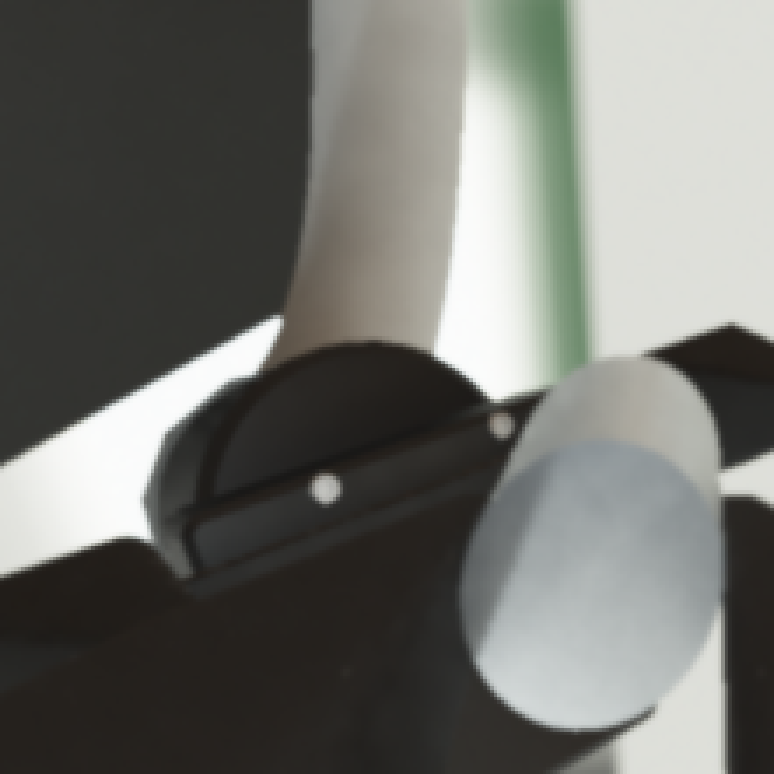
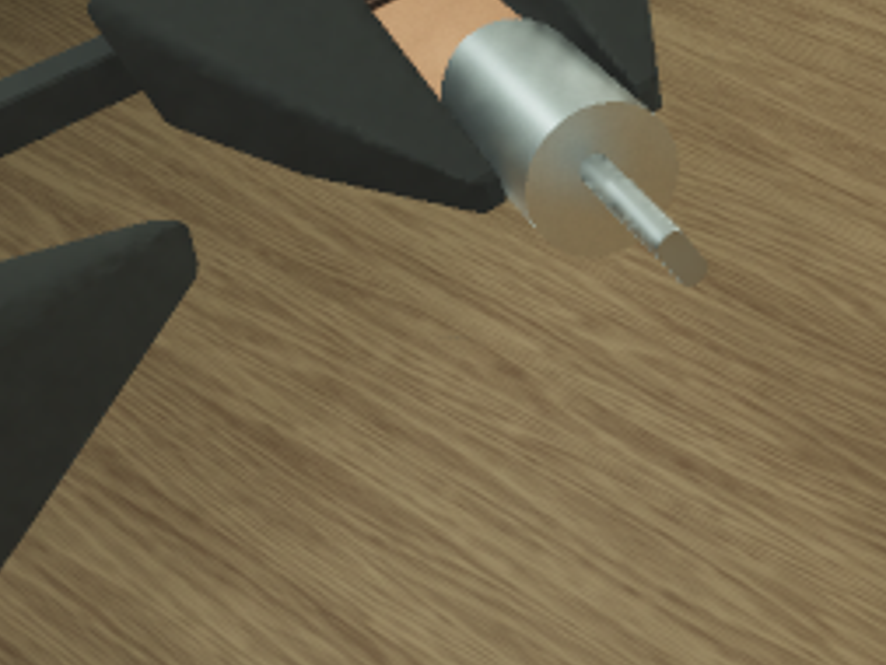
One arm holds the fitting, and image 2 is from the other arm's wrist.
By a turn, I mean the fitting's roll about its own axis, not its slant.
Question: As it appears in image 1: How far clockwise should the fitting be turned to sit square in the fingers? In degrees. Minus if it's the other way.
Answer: -16.1

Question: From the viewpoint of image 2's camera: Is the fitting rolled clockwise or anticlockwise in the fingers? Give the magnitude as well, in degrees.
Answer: Anticlockwise, 16.1°

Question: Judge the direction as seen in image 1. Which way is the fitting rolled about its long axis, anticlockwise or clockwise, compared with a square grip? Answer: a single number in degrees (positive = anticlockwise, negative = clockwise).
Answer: -16.1

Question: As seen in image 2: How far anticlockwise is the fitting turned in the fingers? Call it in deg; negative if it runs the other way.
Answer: 16.1
